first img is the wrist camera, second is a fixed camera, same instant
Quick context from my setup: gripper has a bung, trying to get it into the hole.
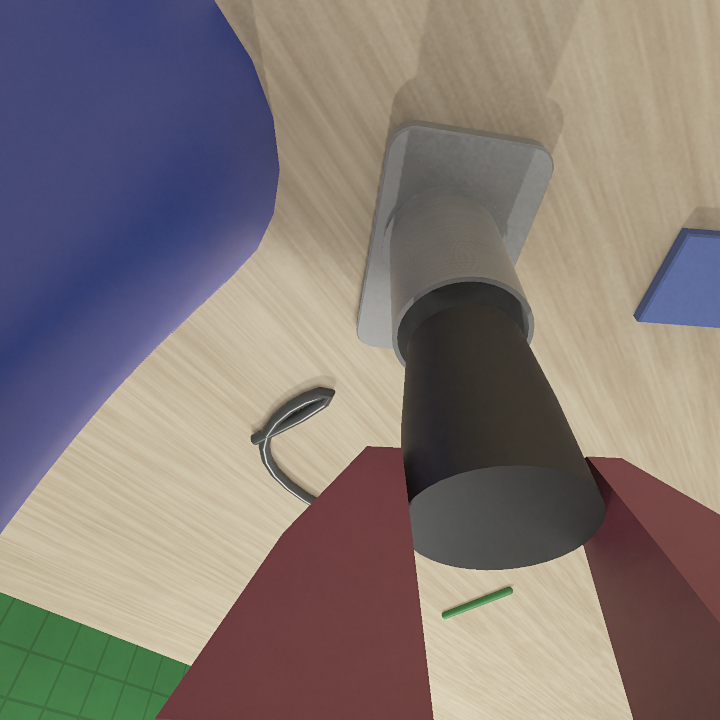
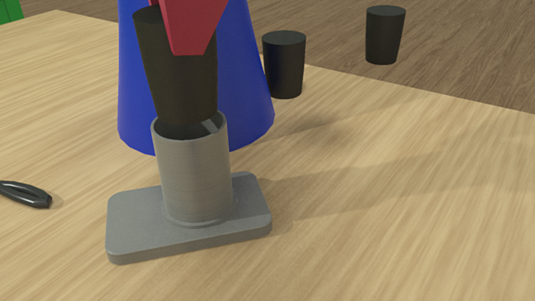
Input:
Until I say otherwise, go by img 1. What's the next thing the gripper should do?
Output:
It's lined up and straight, so slide it straight in.
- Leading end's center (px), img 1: (464, 352)
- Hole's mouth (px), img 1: (461, 337)
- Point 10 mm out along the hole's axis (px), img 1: (467, 365)
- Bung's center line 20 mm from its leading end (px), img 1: (477, 419)
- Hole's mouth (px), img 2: (188, 122)
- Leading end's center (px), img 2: (187, 110)
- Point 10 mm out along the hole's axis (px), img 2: (185, 101)
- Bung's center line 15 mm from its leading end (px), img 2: (183, 78)
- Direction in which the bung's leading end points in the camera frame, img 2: [0.03, 0.85, 0.53]
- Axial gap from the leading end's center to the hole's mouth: 5.6 mm
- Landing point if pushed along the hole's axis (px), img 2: (189, 122)
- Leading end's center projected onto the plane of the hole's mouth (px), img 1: (461, 336)
